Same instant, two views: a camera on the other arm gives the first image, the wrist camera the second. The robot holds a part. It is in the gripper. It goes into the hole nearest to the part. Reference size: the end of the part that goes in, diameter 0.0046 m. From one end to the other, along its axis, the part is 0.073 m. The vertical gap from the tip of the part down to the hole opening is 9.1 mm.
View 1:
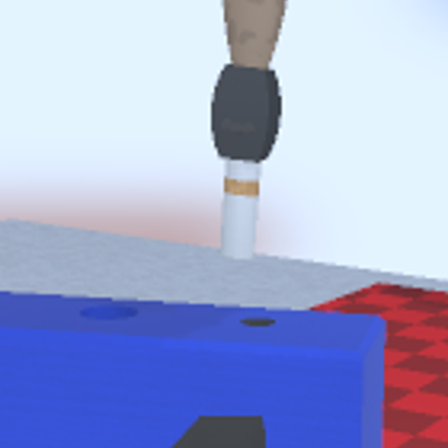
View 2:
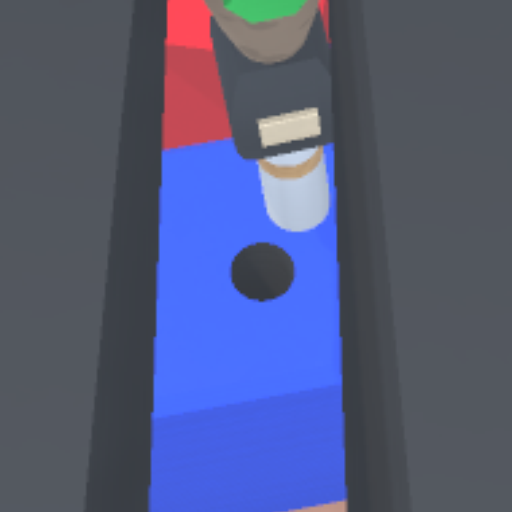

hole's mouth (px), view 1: x=257, y=322
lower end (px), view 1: x=236, y=255
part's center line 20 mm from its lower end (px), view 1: x=247, y=103
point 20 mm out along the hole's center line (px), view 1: x=256, y=174
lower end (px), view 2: x=298, y=203
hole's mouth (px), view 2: x=262, y=271
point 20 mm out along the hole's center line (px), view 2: x=259, y=135
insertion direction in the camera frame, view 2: [0.02, 0.60, 0.80]
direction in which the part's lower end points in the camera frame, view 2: [0.09, 0.56, 0.82]
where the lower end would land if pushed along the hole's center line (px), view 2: x=298, y=262
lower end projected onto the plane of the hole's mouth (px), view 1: x=238, y=321
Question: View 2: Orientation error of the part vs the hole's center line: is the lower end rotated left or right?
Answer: right
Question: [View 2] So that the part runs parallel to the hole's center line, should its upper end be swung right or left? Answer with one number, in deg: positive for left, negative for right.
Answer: -4
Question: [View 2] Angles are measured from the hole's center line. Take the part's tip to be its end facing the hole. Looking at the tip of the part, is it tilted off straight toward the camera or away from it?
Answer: Away
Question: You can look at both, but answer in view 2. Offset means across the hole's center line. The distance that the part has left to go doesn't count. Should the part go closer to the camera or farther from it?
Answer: Closer
